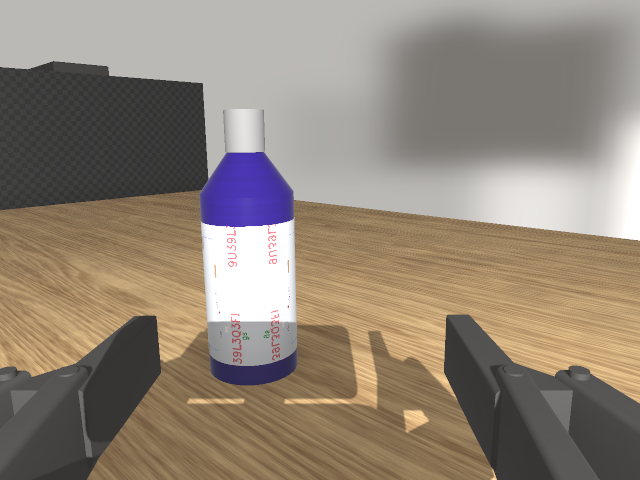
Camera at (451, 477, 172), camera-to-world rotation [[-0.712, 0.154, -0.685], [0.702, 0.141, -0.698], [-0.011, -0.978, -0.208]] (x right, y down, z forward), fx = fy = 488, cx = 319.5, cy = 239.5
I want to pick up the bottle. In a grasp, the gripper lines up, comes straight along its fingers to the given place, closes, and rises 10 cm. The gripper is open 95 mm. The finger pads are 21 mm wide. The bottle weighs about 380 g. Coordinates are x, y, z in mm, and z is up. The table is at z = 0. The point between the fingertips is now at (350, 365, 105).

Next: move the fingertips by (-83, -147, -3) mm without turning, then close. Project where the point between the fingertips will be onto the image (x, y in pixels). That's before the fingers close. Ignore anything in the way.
(243, 246)

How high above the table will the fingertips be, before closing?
102 mm

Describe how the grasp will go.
The fingers miss it, and close on air.

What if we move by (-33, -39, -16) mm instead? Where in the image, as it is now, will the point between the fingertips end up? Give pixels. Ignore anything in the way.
(297, 331)

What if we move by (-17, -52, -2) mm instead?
(249, 302)

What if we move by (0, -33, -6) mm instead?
(243, 335)

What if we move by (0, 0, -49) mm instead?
(303, 473)

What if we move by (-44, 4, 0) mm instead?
(392, 313)

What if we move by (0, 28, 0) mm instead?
(367, 373)

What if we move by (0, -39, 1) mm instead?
(233, 313)

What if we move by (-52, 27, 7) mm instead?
(458, 303)
